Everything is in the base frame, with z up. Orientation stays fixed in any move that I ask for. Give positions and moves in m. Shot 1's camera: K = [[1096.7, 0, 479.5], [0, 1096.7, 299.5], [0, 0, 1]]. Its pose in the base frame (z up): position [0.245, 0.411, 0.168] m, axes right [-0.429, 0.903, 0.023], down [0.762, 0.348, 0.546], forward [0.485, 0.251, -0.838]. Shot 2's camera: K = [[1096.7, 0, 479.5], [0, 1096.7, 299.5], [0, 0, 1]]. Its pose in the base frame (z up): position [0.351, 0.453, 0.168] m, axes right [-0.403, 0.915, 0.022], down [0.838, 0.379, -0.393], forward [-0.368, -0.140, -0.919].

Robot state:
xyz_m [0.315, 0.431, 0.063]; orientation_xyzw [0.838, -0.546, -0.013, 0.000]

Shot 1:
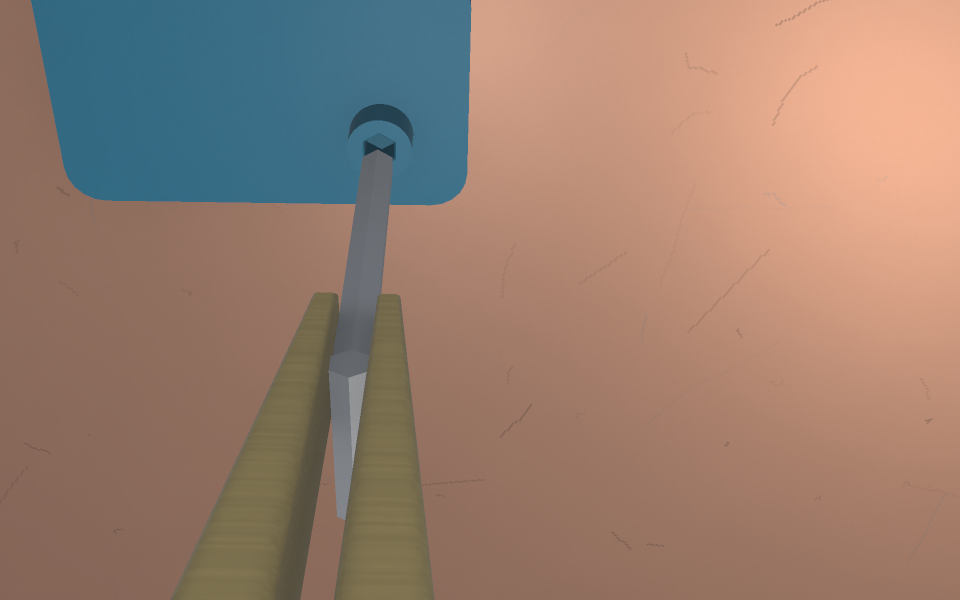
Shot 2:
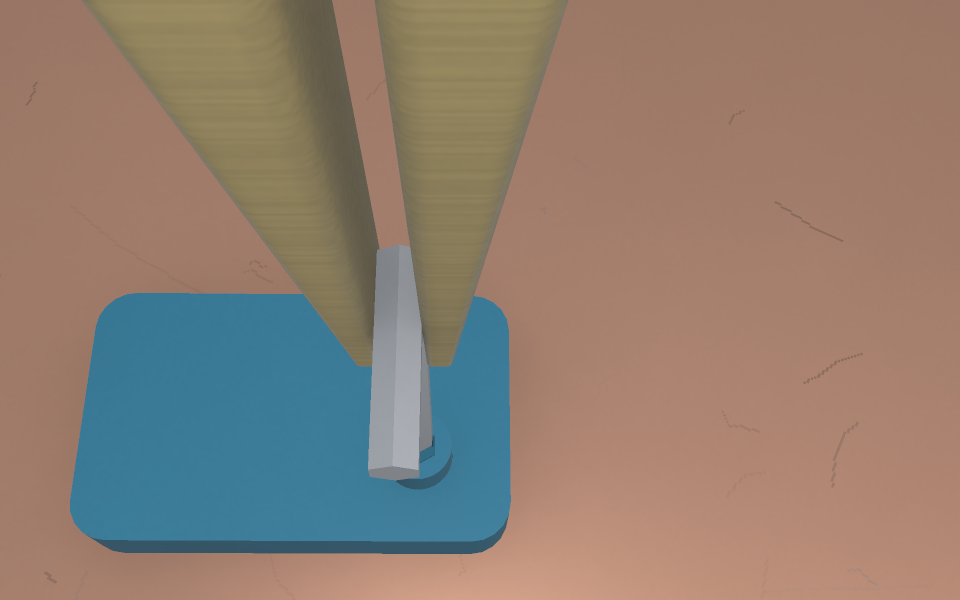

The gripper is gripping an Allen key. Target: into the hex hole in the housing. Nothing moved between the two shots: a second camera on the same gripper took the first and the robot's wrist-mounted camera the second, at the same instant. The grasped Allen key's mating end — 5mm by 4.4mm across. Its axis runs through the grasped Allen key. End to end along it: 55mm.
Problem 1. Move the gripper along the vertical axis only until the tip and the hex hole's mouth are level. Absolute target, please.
[0.315, 0.431, 0.058]
